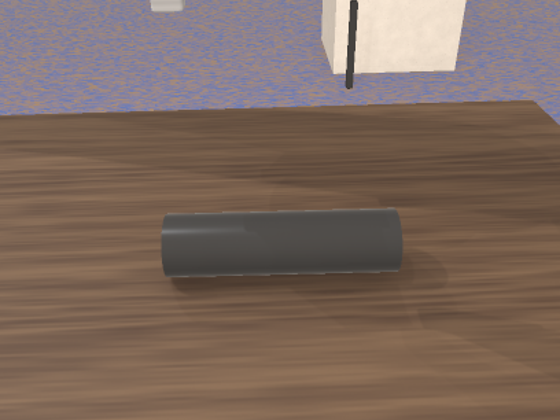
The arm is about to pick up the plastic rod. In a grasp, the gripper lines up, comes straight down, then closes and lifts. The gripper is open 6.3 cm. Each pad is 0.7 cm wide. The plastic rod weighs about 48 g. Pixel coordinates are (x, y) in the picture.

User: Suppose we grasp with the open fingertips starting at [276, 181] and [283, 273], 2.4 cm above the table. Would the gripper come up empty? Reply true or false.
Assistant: true
